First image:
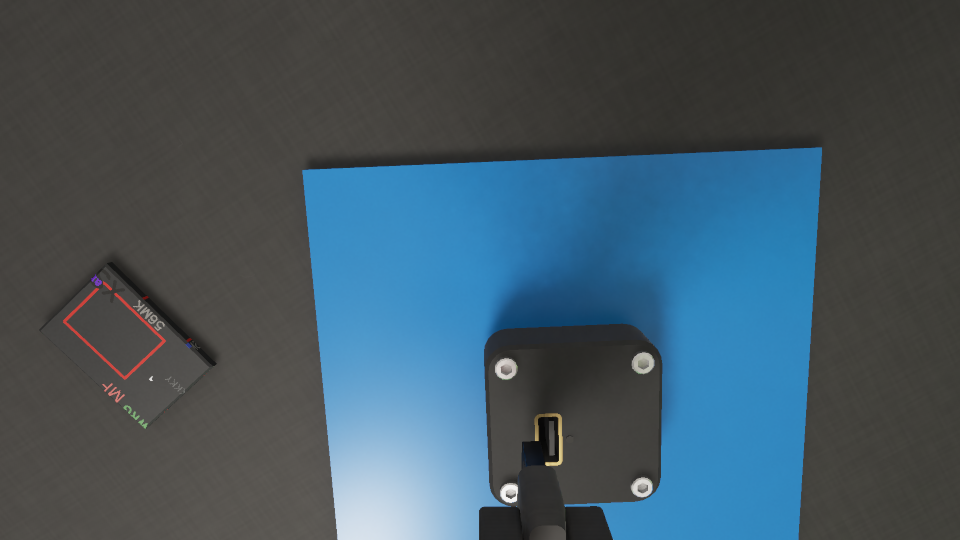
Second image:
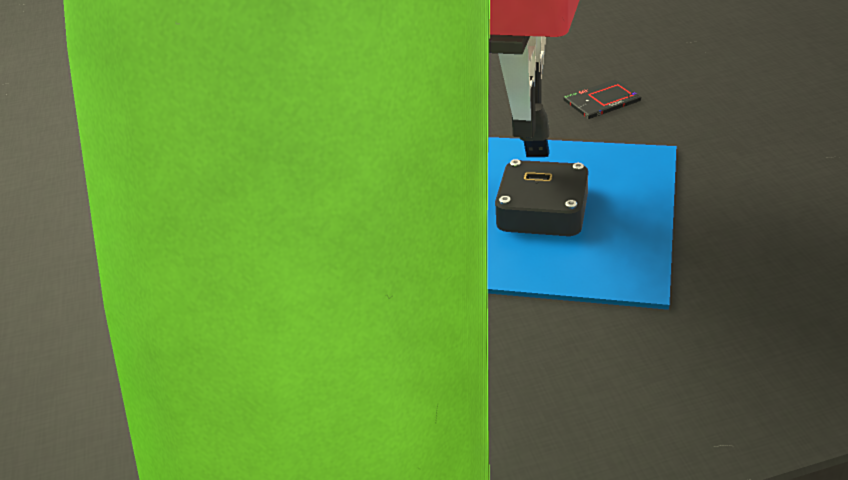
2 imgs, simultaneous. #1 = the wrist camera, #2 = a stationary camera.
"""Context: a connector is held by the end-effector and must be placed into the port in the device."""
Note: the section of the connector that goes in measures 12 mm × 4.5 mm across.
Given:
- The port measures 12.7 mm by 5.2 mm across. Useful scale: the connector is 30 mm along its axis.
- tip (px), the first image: (530, 462)
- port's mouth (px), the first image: (548, 439)
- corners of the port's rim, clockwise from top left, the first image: (538, 417), (558, 416), (559, 462), (539, 462)
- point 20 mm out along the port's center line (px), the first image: (558, 480)
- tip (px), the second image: (538, 155)
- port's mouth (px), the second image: (538, 176)
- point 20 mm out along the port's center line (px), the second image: (537, 145)
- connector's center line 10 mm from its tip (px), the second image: (535, 139)
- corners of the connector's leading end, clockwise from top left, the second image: (527, 153), (549, 152), (548, 157), (526, 158)
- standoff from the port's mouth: 9.9 mm
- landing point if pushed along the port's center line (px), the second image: (538, 170)
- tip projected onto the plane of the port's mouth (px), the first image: (527, 443)
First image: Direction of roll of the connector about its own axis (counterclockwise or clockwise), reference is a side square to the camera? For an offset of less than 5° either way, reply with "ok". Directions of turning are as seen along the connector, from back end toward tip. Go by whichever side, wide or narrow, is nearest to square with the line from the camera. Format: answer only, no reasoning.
clockwise
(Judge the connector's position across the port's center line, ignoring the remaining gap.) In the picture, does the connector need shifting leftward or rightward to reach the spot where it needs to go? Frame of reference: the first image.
It needs shifting rightward.
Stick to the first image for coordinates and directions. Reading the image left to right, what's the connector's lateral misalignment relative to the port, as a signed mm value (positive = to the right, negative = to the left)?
-5.6 mm
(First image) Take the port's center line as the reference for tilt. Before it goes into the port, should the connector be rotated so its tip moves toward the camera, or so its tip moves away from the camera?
It should be rotated so its tip moves away from the camera.
